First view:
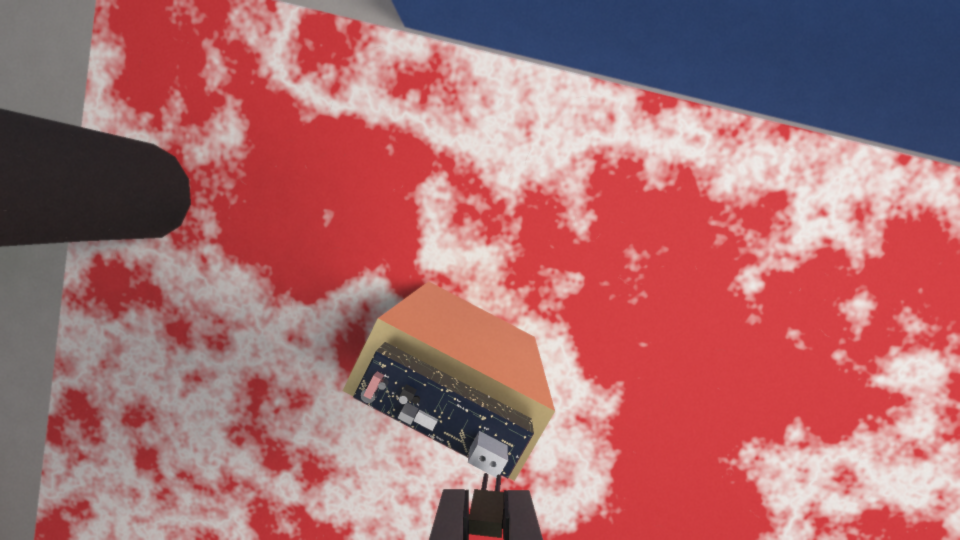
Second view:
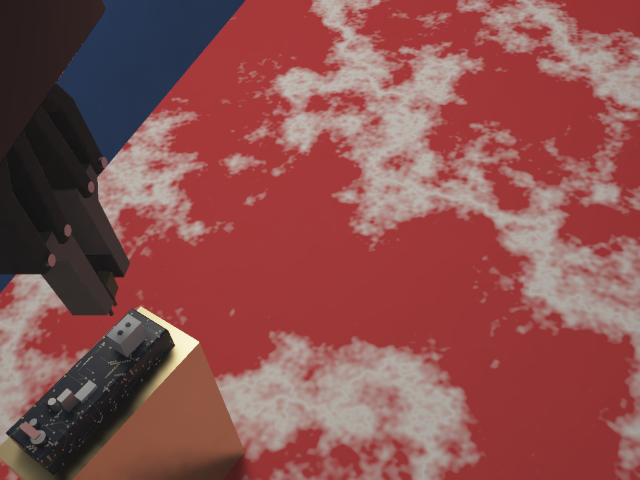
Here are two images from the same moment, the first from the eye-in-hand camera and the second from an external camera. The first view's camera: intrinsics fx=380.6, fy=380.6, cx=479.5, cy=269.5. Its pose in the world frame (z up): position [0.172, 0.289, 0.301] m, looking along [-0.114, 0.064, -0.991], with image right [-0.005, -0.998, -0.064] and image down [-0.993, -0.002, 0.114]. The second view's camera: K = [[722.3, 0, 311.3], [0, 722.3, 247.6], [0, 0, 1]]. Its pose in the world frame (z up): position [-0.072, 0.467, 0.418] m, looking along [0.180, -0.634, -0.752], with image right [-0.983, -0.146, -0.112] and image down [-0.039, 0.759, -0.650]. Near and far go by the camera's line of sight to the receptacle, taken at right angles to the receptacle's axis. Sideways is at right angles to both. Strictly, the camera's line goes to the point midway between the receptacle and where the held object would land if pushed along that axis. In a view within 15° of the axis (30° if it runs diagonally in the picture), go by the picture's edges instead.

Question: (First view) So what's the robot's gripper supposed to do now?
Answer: Swing the grasped plug's back end 4° right and 7° toward the camera, pivoting on its tip. Twist it 27° clockwise, as seen from its back end. Shift the grasped plug 2.3 mm left and 2.2 mm away from the camera. Then slide it straight in.
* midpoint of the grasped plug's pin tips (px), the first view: [492, 475]
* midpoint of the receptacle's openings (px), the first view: [487, 461]
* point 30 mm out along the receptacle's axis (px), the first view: [483, 515]
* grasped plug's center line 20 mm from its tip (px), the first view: [486, 520]
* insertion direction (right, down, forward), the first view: [0.06, -0.11, 0.99]
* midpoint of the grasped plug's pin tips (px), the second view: [113, 309]
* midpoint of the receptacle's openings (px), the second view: [123, 328]
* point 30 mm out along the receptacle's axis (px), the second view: [102, 289]
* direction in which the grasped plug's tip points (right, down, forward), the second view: [0.00, 0.58, 0.81]
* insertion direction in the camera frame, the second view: [0.11, 0.65, 0.75]
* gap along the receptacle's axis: 11.8 mm
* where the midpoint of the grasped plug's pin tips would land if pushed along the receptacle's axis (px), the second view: [121, 324]
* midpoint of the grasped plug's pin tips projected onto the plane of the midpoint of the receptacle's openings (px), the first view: [493, 457]
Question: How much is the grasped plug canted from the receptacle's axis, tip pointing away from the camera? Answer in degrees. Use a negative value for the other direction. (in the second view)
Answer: 8
